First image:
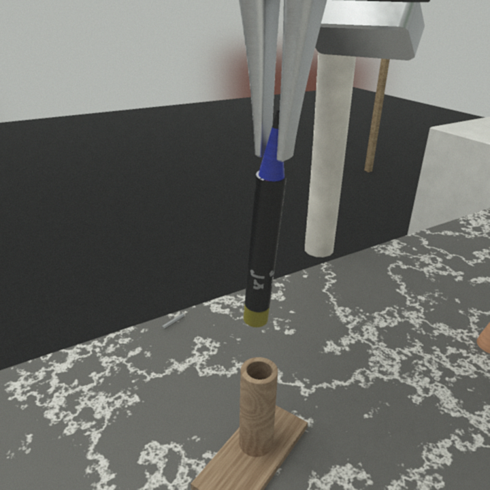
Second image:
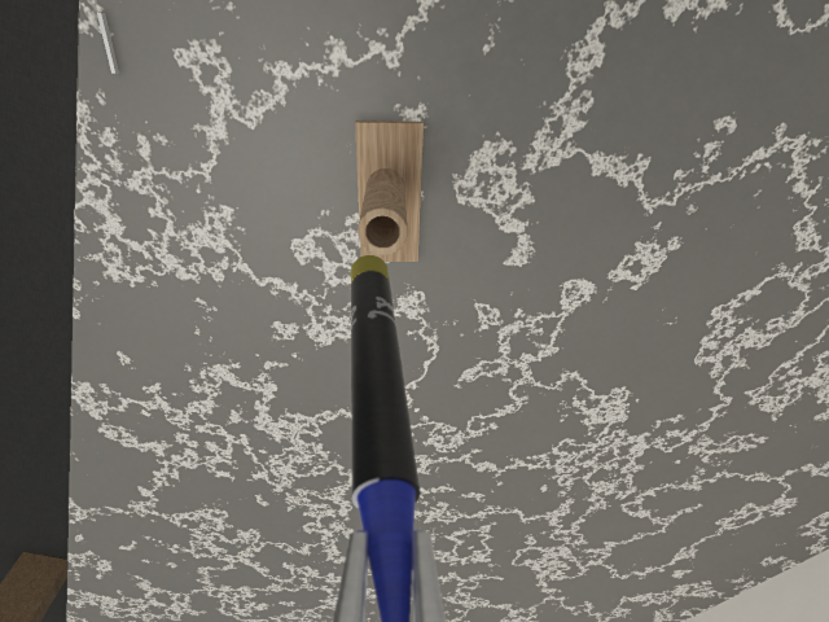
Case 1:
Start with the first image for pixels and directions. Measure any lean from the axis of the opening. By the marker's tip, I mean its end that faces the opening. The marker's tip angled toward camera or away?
away
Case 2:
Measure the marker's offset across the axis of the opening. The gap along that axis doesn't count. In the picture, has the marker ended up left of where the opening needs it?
Yes
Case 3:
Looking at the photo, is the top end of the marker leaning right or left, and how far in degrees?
Right, 3°
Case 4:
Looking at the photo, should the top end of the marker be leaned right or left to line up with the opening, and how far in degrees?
Left, 3°
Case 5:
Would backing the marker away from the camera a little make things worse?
Yes
